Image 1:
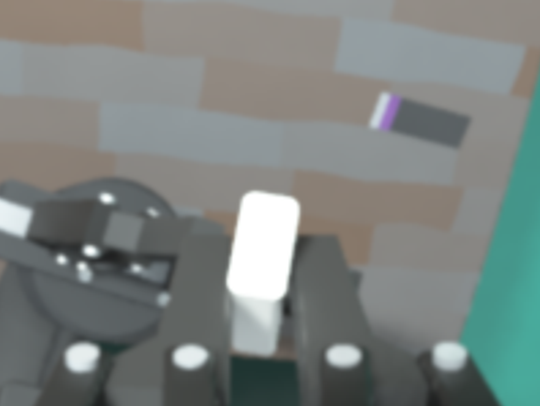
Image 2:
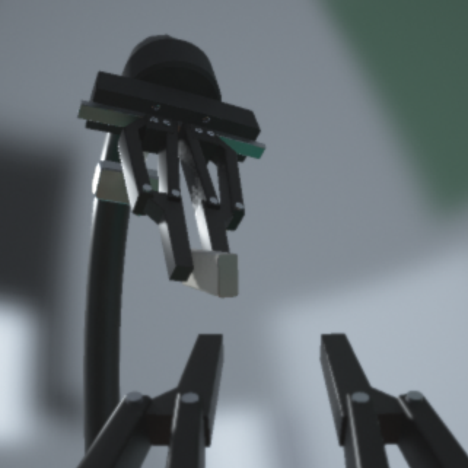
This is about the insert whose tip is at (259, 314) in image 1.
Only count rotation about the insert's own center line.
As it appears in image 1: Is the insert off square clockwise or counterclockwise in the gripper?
Clockwise
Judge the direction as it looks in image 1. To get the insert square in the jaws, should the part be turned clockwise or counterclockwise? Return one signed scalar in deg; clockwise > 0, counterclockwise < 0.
-10
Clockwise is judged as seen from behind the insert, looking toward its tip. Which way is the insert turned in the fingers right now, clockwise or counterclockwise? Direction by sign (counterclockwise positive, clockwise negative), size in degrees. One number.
-10
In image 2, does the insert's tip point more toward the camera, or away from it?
Toward
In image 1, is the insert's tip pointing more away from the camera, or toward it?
Away
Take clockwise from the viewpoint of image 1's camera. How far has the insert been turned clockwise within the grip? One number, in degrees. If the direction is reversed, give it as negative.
10
